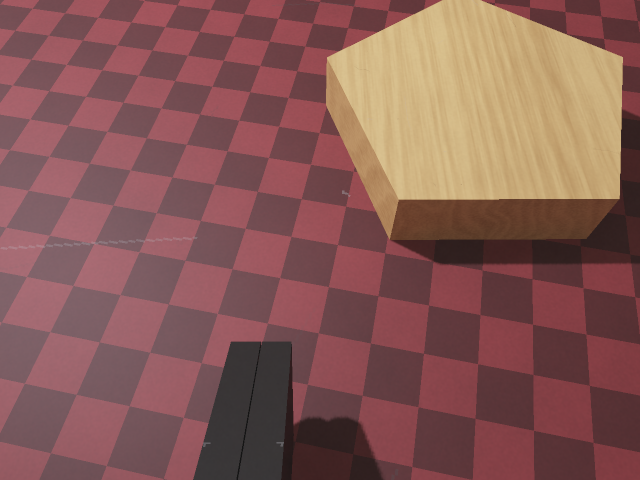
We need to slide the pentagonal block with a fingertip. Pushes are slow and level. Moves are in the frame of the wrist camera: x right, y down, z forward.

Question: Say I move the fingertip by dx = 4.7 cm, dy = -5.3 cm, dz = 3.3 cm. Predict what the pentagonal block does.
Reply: It slides along with almost no turn.

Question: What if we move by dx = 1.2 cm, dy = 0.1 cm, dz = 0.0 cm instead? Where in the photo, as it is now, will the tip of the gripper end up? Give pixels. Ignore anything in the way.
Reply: (324, 388)
